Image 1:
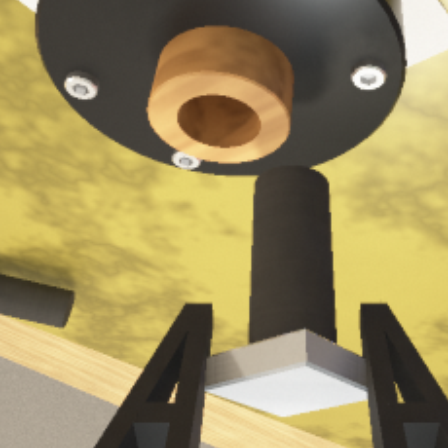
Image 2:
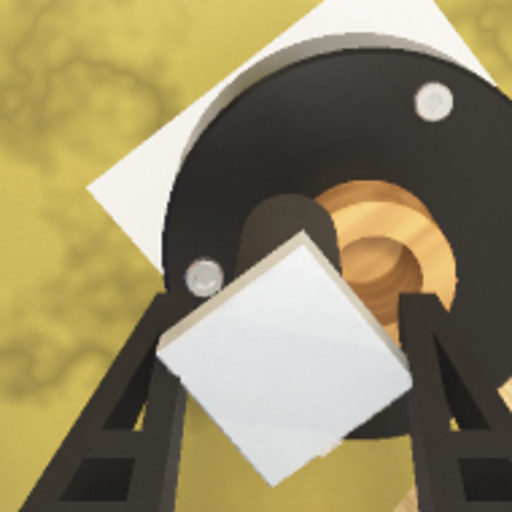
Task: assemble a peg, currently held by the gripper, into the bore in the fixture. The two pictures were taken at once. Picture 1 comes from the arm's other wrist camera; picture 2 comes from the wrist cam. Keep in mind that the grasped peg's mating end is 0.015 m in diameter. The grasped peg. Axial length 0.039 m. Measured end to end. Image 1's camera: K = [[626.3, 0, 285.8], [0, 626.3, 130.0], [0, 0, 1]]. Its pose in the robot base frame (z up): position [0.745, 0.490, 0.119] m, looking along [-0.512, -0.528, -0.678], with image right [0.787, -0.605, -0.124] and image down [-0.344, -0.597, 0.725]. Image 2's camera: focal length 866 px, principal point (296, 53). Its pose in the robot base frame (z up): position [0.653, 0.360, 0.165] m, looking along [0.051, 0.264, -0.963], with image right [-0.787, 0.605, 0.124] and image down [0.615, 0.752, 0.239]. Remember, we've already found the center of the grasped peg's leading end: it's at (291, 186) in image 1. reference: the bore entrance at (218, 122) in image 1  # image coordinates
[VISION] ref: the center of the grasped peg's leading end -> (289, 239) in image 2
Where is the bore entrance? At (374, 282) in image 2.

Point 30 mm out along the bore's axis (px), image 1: (196, 264)
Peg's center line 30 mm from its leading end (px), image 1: (292, 335)
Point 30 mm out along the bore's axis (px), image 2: (407, 376)
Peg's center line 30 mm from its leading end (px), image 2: (287, 331)
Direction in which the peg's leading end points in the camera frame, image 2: [0.00, -0.16, 0.99]
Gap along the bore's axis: 7.1 mm
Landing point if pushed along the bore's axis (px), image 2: (287, 223)
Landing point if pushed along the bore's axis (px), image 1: (293, 157)
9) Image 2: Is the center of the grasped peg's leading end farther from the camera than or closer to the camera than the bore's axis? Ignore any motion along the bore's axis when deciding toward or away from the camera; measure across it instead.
Closer
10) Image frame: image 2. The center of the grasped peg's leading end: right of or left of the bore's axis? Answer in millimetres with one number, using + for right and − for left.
-11.6
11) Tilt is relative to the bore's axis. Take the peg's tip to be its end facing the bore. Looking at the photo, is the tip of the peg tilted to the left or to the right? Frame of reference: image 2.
To the right.
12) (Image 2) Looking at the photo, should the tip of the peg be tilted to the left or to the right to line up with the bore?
To the left.
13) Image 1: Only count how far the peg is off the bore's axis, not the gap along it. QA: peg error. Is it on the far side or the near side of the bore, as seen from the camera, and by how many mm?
Far side, 9.0 mm
